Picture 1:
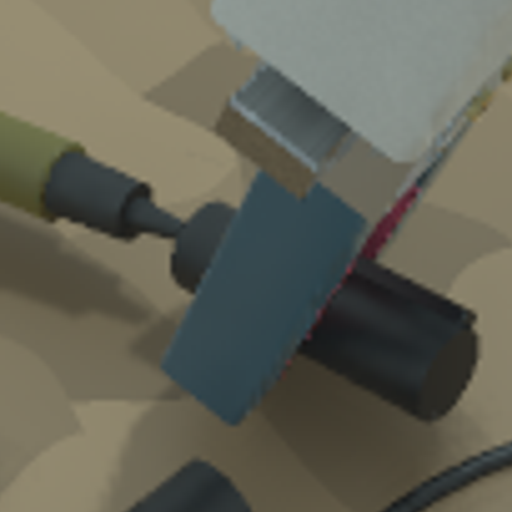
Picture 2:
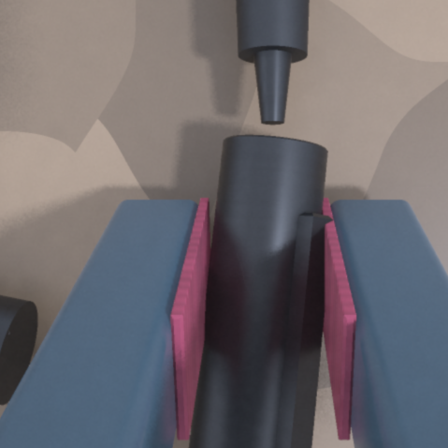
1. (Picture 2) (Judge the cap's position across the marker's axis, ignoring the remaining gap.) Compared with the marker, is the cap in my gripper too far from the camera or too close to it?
It's too far from the camera.
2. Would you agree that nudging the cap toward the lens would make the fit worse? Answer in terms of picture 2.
No
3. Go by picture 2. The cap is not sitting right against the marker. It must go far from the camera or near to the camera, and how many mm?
Near to the camera, by 1.5 mm.
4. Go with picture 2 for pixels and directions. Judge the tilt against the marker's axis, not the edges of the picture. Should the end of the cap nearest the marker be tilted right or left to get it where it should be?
left
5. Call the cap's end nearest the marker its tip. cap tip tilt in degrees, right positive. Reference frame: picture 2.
6
